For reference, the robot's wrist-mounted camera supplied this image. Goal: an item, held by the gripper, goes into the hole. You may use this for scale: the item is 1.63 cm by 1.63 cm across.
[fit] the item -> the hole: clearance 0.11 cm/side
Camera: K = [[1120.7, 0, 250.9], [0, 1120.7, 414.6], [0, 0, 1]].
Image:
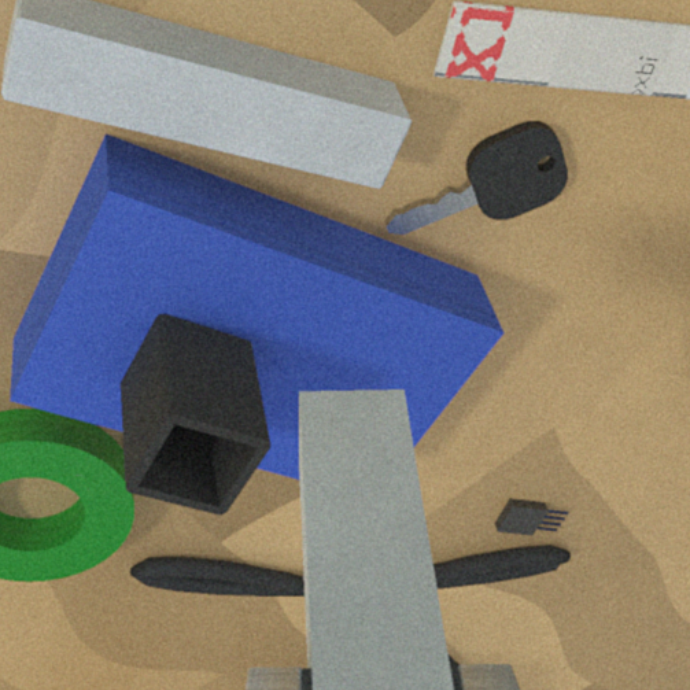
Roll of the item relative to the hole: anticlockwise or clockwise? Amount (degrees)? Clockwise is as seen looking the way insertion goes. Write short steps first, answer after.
Across its tip, its midline runs from [303, 428] to [396, 427]
Matched to the hole, that would run from [309, 411] to [389, 443]
So it's rolled about 28° anticlockwise
Answer: Anticlockwise, 28°
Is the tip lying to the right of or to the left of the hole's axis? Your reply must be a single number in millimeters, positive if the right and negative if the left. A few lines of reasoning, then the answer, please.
Tip at [349, 427], hole at [197, 467]
Gap along the axis ≈ 32.2 mm
Pushed straight in, it lands at [317, 306]
Its miss has a component of 146.1 px to the right
Scale that way ≈ 5.21 px/mm
Offset = 146.1 / 5.21 = 28.0 mm
Answer: 28.0
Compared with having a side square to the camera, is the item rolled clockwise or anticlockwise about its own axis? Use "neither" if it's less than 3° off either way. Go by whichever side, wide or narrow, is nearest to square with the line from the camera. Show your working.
Across its tip, its midline runs from [303, 428] to [396, 427]
Square to the camera, that would run from [303, 432] to [396, 423]
So it's rolled about 6° clockwise
Answer: Clockwise
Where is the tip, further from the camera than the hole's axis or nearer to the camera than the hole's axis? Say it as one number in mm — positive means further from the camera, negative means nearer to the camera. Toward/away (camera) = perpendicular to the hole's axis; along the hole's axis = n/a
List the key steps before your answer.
Tip at [349, 427], hole at [197, 467]
Gap along the axis ≈ 32.2 mm
Pushed straight in, it lands at [317, 306]
Its miss has a component of 135.7 px nearer to the camera
Scale that way ≈ 3.87 px/mm
Offset = 135.7 / 3.87 = 35.1 mm
Answer: -35.1
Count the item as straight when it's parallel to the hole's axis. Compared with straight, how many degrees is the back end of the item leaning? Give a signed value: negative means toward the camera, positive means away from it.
-4°
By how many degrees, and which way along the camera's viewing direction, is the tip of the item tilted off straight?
4° away from the camera
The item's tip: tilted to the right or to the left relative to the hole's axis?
Right
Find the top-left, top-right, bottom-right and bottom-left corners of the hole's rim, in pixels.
[174, 424], [258, 447], [219, 507], [137, 486]
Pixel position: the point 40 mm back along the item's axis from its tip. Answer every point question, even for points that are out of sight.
[369, 621]
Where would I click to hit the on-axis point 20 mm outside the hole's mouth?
[206, 541]
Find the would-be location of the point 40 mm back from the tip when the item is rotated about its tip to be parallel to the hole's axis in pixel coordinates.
[404, 631]
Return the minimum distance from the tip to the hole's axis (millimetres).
44.9 mm
